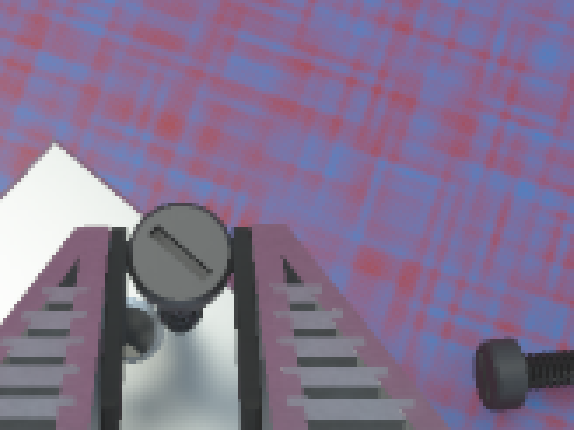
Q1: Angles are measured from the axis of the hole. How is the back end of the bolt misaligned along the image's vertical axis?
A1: Tilted down
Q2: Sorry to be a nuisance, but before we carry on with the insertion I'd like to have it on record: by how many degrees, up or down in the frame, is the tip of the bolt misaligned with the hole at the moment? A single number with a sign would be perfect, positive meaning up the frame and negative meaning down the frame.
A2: +5°
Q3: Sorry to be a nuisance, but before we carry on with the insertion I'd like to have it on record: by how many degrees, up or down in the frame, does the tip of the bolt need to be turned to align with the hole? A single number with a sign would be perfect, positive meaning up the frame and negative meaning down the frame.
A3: -5°
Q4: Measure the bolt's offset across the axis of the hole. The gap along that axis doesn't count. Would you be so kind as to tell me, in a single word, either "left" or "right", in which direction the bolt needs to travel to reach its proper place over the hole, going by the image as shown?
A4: left
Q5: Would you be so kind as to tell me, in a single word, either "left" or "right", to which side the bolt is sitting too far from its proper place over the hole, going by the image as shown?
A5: right
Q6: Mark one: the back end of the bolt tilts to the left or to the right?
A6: left
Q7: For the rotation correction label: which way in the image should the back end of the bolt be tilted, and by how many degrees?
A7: Right, 6°
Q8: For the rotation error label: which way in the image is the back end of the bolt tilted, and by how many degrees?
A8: Left, 6°
